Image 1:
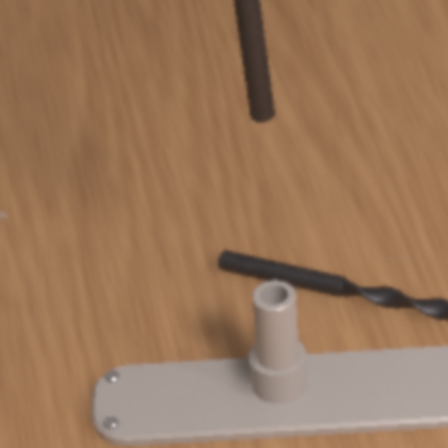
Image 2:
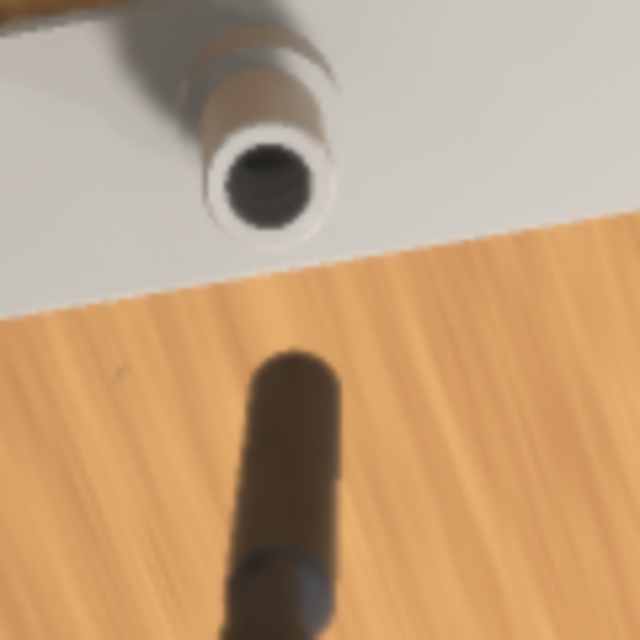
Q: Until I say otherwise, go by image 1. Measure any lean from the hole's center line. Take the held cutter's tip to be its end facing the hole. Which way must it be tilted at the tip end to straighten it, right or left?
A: left
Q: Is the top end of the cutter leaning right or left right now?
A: Left
